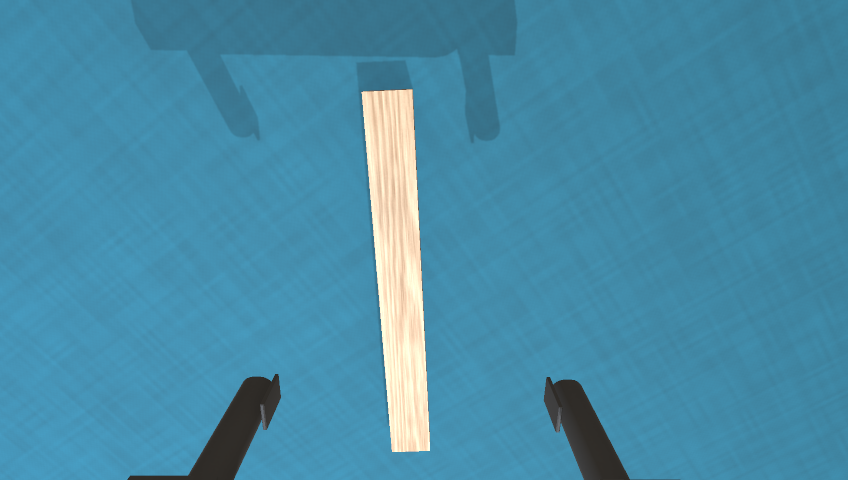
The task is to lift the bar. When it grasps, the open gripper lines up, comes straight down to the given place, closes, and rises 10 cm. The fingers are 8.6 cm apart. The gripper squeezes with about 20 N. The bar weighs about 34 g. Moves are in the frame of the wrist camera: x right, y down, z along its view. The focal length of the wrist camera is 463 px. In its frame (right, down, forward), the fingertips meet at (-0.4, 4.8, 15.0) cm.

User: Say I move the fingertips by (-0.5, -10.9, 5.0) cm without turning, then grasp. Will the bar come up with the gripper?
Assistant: Yes

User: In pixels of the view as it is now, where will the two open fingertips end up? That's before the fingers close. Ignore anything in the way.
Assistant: (304, 96) and (502, 99)

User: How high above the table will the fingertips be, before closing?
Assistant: 0.7 cm

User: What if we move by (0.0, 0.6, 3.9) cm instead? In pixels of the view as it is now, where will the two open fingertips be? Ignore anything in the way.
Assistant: (309, 369) and (520, 371)

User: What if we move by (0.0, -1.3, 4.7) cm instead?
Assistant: (314, 320) and (516, 322)
